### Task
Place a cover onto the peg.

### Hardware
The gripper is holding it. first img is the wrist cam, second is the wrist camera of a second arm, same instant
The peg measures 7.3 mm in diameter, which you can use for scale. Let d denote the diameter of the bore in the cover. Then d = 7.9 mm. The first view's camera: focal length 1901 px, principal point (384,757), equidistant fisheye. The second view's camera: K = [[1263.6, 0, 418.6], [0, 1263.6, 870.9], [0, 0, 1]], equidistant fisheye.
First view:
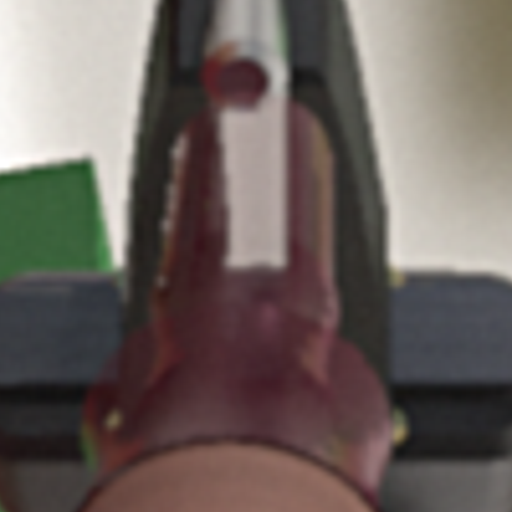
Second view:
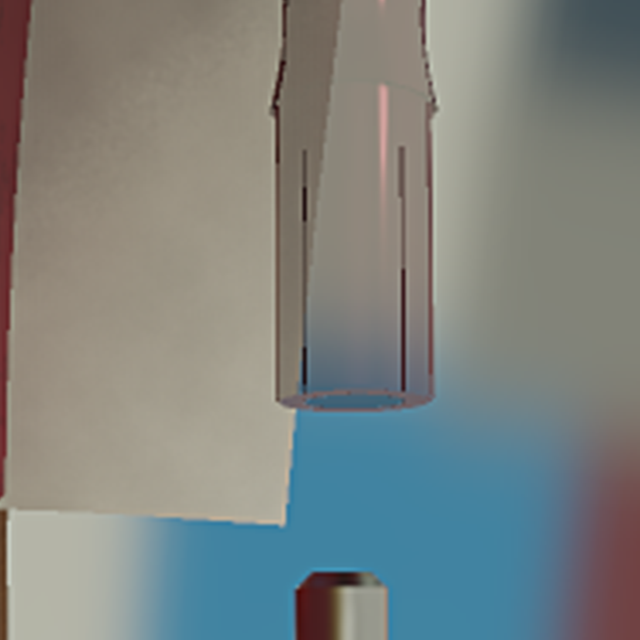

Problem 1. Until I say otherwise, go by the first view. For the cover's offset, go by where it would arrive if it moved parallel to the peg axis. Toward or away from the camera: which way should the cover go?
Toward the camera

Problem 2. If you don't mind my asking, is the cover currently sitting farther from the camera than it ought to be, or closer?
farther

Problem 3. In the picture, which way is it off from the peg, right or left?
right

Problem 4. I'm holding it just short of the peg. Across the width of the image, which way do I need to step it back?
To the left.
